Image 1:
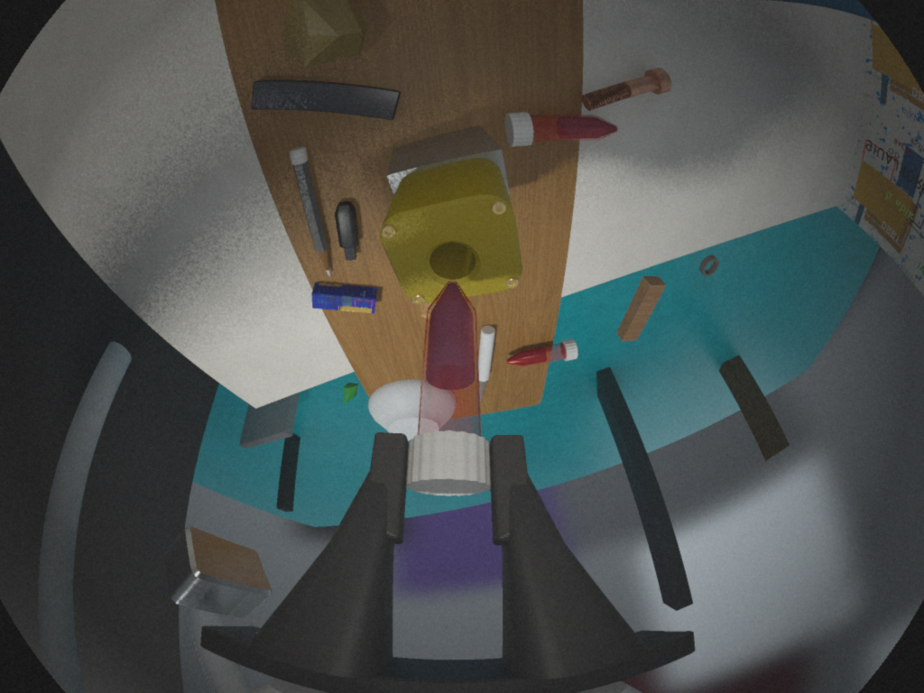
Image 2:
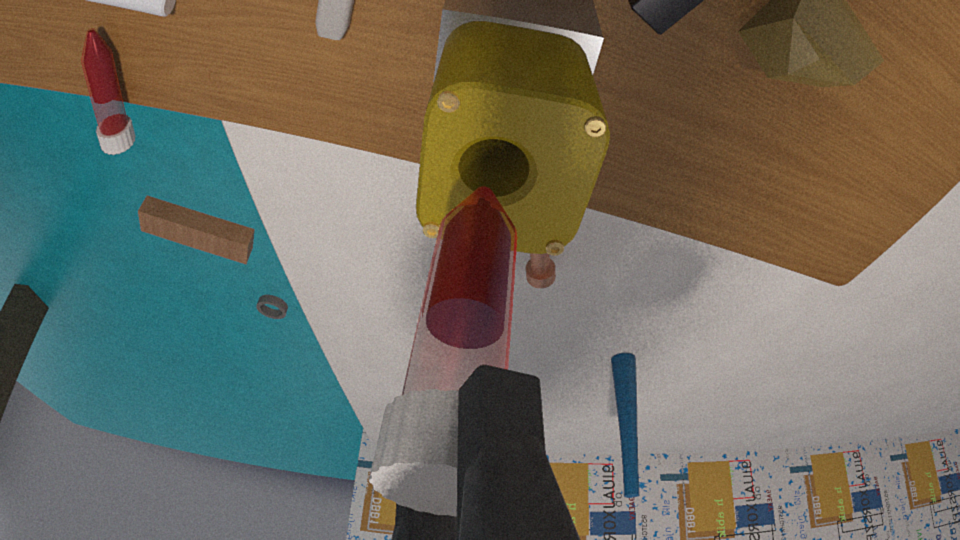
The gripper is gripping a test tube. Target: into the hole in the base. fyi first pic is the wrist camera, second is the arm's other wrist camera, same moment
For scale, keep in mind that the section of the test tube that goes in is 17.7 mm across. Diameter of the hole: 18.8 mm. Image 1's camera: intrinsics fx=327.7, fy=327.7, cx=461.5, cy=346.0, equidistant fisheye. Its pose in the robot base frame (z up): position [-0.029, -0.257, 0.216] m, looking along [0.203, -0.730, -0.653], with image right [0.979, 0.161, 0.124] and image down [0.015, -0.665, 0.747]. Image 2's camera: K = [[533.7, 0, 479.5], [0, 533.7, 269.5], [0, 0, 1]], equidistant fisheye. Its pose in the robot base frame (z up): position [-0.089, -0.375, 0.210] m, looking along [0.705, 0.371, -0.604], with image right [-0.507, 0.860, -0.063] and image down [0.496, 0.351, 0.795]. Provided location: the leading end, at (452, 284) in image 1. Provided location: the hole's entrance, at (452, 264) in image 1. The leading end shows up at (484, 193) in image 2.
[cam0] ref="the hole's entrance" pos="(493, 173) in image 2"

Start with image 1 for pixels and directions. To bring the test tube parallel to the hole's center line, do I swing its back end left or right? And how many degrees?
0 deg
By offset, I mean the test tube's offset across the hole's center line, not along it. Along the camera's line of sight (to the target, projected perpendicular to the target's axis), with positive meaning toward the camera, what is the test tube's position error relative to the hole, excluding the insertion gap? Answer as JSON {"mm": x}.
{"mm": -2.3}
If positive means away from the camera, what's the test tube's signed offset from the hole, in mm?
+2.3 mm
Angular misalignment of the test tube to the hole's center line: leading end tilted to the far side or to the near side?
Near side
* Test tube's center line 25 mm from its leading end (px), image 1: (451, 335)
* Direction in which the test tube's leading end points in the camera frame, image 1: [0.00, -0.80, 0.60]
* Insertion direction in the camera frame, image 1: [0.00, -0.77, 0.64]
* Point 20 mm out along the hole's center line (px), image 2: (491, 223)
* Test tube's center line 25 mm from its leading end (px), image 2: (473, 264)
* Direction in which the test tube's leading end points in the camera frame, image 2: [0.09, -0.70, 0.71]
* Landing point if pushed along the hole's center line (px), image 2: (485, 170)
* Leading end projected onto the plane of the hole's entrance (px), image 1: (452, 269)
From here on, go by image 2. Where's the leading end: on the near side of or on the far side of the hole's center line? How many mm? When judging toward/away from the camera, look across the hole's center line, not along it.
Near side, 0.7 mm
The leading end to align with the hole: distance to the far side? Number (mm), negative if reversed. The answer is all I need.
0.7
